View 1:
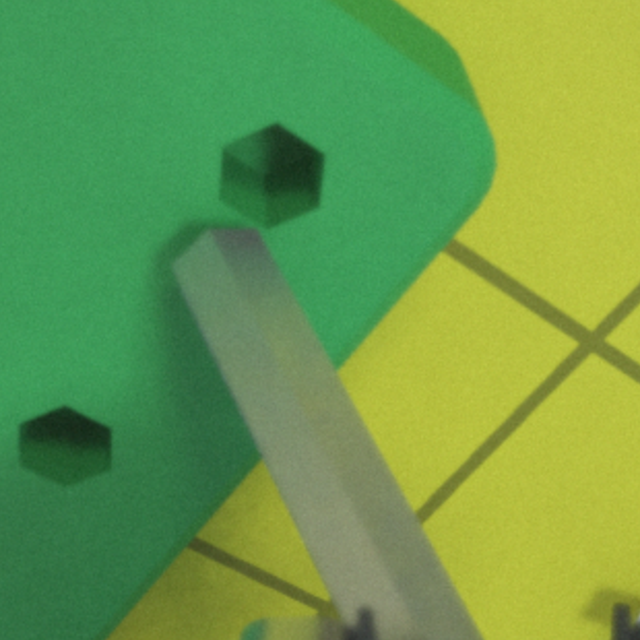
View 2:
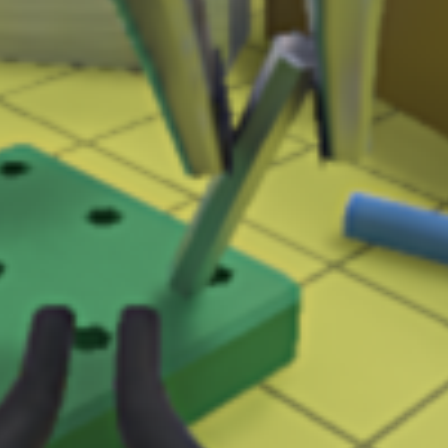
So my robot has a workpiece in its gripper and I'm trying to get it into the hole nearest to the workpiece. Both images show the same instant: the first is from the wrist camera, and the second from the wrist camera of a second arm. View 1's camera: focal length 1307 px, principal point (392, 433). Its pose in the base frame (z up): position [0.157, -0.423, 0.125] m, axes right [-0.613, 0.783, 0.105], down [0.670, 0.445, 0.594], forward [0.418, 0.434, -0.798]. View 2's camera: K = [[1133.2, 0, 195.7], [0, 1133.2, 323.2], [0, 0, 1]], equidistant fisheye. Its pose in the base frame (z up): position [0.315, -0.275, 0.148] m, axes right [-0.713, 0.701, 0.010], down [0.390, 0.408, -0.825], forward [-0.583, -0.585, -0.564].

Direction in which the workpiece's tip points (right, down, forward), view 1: [-0.42, -0.75, 0.52]
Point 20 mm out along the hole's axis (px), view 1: (282, 324)
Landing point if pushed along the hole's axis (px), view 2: (184, 289)
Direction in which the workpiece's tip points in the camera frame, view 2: [-0.30, 0.55, 0.78]
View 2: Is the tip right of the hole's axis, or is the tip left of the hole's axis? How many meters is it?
Left, 0.0049 m
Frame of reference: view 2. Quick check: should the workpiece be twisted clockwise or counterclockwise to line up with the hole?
clockwise
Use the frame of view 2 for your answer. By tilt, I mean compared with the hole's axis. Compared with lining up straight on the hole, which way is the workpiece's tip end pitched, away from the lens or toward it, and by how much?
Away from the lens, 20°
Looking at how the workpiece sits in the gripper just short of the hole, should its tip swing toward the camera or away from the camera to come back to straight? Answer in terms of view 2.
Its tip should swing 20° toward the camera.
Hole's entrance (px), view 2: (211, 274)
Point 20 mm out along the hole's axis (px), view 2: (213, 177)
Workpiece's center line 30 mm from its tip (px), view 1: (390, 591)
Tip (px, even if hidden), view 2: (184, 282)
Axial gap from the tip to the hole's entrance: 0.0015 m
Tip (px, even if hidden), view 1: (218, 259)
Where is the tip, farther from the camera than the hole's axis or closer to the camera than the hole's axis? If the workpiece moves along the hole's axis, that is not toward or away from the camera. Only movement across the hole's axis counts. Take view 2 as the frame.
Closer
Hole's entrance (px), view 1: (271, 177)
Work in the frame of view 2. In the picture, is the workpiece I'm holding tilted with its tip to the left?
Yes
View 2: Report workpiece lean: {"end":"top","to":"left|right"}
{"end":"top","to":"right"}
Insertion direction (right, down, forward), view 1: [-0.10, -0.59, 0.80]
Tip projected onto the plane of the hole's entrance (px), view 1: (218, 249)
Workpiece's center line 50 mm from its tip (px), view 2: (283, 84)
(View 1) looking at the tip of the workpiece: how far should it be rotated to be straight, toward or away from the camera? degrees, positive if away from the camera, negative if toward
+17°
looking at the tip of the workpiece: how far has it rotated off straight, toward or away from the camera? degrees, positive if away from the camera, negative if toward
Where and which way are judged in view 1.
-17°
